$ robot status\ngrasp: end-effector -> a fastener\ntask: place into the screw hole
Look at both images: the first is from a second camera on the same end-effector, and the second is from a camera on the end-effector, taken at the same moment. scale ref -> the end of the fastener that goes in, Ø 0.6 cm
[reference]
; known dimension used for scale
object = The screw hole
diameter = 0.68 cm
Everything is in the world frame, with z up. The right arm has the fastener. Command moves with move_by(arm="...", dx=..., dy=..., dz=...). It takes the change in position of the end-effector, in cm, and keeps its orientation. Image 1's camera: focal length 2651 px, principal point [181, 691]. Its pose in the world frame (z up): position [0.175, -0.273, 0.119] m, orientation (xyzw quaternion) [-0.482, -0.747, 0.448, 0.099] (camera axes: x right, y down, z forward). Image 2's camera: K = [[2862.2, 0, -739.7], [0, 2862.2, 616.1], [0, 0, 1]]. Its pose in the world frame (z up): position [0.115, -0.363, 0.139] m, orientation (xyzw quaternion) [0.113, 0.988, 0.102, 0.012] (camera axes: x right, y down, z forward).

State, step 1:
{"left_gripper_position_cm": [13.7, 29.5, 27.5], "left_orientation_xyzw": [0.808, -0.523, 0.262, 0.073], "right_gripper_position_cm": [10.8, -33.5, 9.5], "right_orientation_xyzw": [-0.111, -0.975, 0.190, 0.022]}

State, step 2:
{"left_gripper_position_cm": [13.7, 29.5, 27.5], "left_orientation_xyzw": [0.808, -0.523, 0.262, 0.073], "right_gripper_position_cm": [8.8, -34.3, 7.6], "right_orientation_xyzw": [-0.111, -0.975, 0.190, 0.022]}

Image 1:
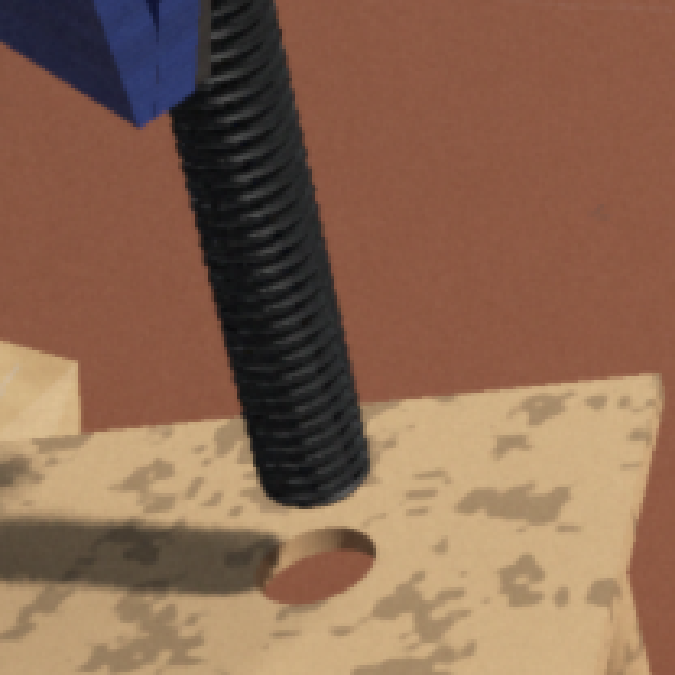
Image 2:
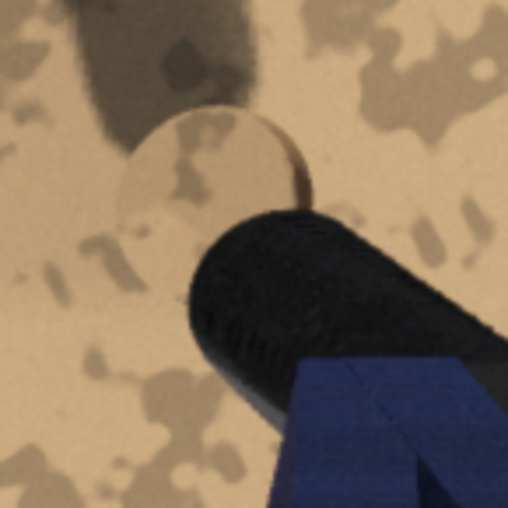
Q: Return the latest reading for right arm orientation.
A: [-0.111, -0.975, 0.190, 0.022]

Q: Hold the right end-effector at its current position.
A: move_by(arm="right", dx=0.0, dy=0.0, dz=0.0)
